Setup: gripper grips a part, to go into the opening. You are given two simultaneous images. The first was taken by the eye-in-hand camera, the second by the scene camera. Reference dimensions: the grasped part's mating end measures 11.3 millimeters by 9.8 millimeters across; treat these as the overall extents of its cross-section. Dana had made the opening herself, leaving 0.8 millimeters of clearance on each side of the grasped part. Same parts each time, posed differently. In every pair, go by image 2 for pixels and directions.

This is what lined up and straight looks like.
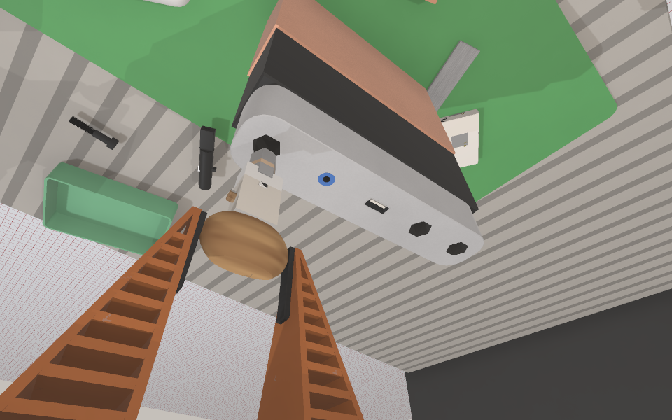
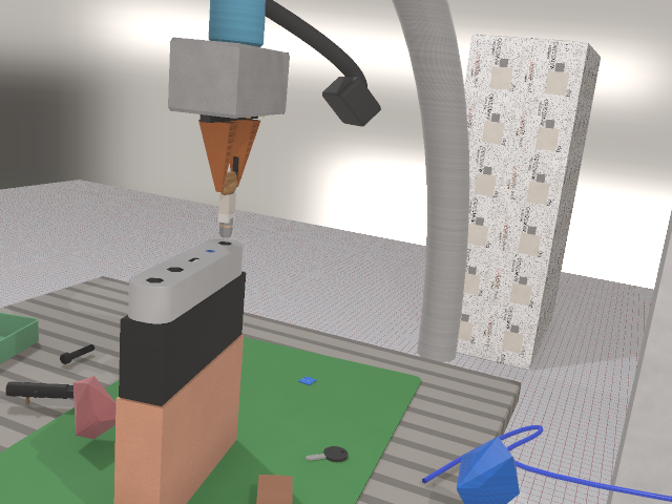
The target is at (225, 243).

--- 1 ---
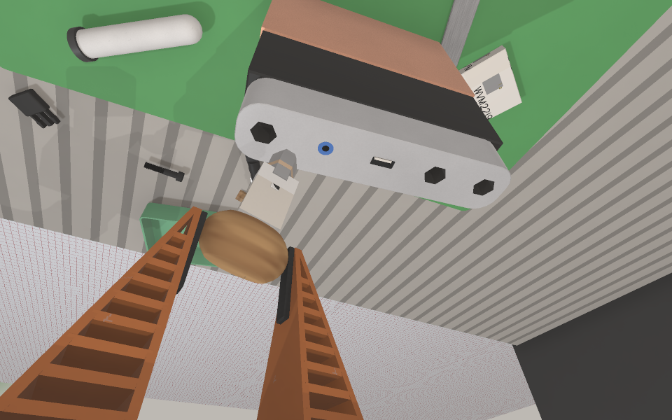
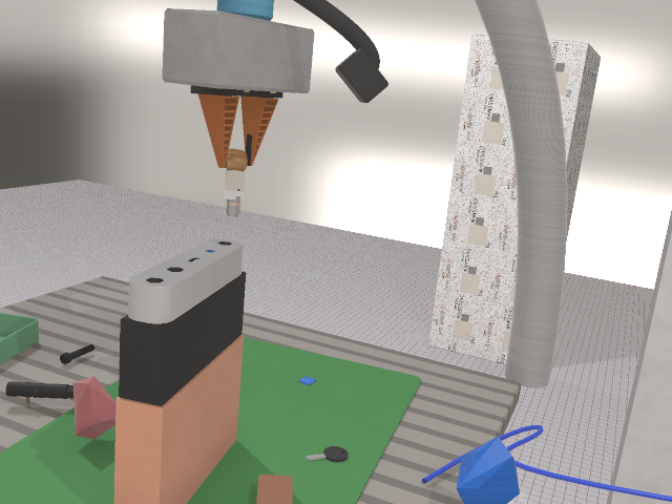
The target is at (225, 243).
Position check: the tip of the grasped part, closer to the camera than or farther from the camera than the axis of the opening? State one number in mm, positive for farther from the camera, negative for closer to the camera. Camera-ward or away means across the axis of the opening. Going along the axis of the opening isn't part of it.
-15
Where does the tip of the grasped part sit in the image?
(232, 216)
